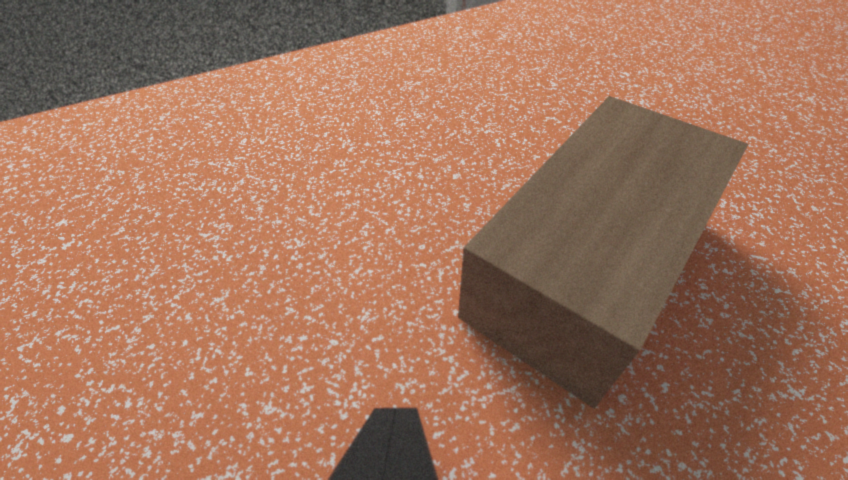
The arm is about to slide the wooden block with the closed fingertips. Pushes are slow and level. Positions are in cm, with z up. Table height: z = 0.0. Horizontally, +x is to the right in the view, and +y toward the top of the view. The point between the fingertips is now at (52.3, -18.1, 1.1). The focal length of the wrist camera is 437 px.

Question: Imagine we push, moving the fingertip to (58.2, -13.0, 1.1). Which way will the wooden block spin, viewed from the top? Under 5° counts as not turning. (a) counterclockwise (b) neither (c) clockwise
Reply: b
